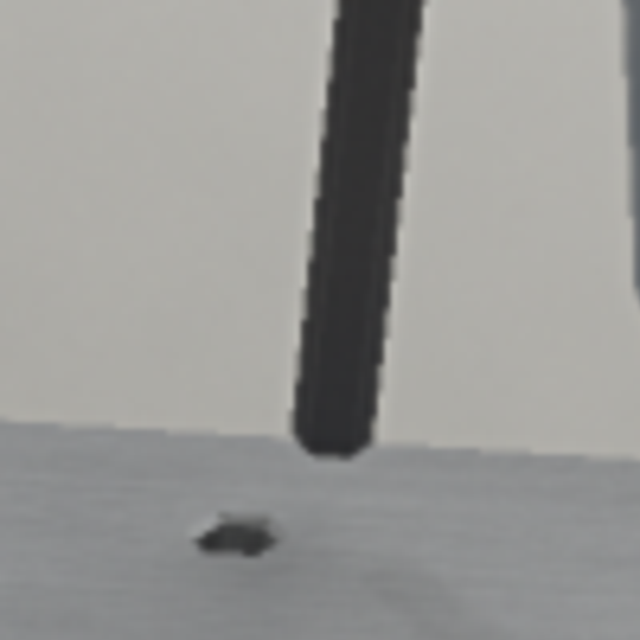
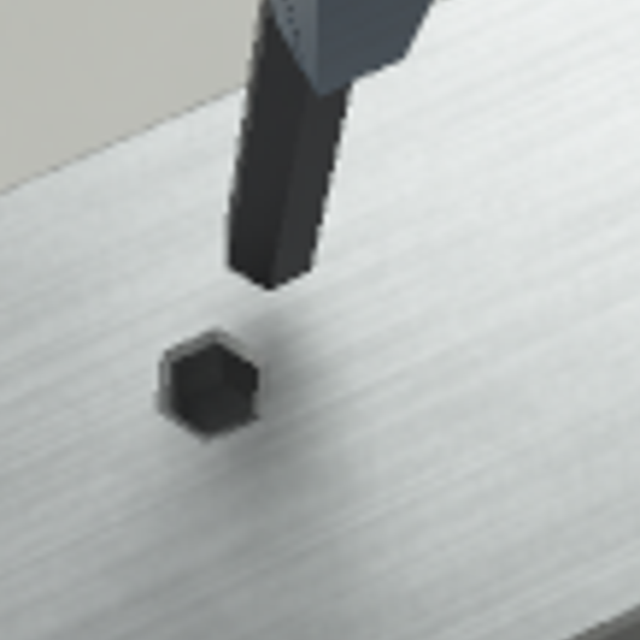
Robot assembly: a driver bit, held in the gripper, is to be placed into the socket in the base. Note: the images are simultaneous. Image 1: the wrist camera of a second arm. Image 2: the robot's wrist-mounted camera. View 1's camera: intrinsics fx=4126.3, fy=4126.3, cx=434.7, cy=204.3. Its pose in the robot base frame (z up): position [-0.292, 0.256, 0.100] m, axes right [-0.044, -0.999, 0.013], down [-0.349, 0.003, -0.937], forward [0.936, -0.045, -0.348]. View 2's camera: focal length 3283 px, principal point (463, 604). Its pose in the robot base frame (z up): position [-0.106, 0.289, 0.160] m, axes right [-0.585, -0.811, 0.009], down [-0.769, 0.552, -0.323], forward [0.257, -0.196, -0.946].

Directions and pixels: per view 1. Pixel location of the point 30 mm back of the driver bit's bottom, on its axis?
(376, 36)

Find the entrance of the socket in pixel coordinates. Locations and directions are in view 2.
(212, 384)

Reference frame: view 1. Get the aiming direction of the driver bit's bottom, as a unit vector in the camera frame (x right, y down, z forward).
[-0.11, 0.90, 0.42]

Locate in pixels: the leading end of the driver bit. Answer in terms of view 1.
(331, 442)

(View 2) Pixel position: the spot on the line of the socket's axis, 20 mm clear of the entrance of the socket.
(188, 237)

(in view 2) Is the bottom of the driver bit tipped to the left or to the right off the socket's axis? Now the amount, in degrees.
left, 7°

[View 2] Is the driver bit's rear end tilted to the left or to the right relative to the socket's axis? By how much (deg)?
right, 7°

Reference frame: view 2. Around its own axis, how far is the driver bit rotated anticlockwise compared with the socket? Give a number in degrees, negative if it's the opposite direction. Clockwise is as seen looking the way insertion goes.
5

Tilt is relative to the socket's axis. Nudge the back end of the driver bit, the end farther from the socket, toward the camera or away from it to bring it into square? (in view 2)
Away from it

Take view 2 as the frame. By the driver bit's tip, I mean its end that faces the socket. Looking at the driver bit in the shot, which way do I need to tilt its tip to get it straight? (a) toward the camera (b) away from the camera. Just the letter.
a

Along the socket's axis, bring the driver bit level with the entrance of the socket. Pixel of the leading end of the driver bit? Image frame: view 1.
(331, 515)

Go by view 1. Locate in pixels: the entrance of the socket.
(237, 534)

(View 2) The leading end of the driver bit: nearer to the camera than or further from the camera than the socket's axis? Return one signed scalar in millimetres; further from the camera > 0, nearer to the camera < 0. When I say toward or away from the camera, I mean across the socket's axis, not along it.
5.6

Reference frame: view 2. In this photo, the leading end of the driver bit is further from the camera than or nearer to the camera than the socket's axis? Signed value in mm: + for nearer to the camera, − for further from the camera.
-5.6

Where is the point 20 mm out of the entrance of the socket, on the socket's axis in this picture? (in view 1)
(235, 258)

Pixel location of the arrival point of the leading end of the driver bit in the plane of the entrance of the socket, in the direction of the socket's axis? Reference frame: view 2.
(272, 287)

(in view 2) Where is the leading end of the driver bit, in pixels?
(268, 248)

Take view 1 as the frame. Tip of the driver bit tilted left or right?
Left

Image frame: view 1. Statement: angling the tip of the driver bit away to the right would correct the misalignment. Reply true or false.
true

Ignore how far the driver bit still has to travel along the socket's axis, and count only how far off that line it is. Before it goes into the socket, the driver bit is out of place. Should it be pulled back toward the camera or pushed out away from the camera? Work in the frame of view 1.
Pulled back

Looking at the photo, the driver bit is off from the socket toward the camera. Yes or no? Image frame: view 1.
No
